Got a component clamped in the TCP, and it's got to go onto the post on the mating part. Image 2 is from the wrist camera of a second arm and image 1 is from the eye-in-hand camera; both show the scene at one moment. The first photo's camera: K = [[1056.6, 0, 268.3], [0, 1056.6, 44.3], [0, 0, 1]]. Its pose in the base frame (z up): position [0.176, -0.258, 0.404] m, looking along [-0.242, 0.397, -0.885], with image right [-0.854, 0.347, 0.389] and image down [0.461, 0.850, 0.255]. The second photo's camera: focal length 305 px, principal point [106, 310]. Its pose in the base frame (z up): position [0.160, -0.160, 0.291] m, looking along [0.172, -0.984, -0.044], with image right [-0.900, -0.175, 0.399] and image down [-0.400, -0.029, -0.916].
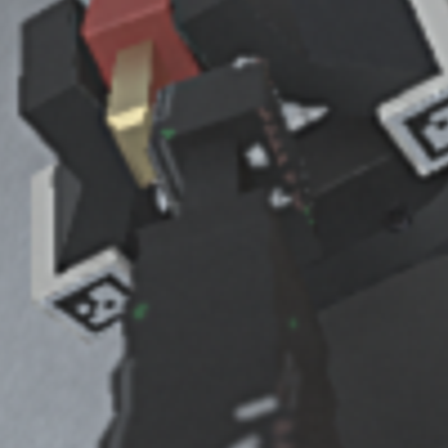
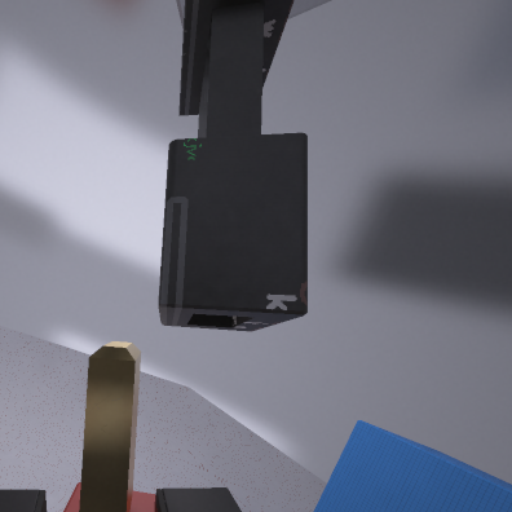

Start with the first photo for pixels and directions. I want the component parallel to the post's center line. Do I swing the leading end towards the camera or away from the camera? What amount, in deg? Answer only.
Towards, 6.5°
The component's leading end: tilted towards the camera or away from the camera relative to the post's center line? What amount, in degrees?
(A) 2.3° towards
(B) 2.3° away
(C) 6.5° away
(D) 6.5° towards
C
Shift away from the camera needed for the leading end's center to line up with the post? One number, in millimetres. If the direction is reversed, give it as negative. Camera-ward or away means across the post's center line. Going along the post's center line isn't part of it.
+4
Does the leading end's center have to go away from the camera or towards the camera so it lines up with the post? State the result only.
Away
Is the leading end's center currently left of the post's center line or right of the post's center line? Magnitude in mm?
Right, 11 mm
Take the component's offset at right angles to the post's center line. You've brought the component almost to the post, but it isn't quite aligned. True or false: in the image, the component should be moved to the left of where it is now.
True
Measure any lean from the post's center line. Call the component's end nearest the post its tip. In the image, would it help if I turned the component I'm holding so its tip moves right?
No
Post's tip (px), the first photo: [143, 151]
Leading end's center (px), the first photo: [235, 139]
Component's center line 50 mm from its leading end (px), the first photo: [236, 390]
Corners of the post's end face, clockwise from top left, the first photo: [120, 129], [141, 121], [166, 173], [145, 181]
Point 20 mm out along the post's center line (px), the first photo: [135, 243]
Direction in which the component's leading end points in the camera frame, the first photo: [-0.03, -0.29, 0.96]
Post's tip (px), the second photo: [118, 344]
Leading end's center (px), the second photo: [215, 321]
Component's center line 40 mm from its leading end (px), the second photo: [226, 37]
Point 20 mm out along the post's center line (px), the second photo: [128, 192]
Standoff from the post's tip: 4 mm
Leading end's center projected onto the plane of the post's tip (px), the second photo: [213, 352]
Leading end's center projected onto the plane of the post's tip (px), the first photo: [233, 124]
